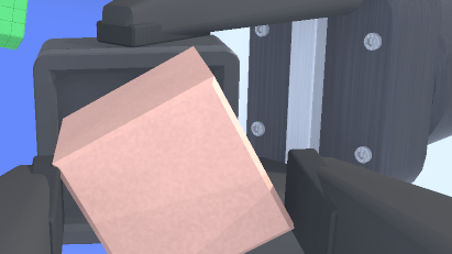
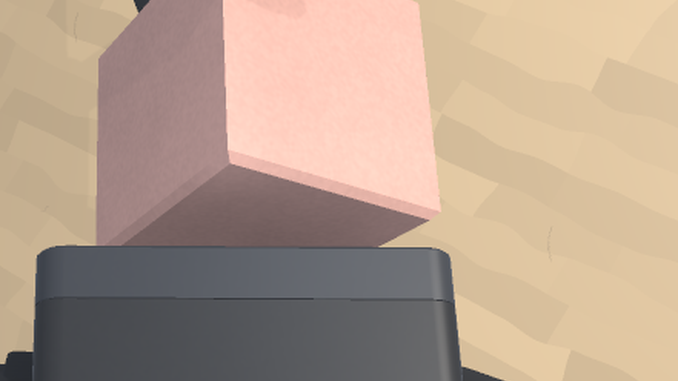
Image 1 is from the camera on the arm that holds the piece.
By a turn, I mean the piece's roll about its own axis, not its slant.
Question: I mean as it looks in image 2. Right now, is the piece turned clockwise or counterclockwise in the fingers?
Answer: Clockwise

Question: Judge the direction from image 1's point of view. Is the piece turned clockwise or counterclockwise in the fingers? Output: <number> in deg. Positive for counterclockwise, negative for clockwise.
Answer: +28.4

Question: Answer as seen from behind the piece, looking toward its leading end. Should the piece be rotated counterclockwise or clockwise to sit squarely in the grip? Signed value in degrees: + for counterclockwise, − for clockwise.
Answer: -28.4

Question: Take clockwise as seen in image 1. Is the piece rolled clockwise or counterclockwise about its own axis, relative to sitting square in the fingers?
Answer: Counterclockwise
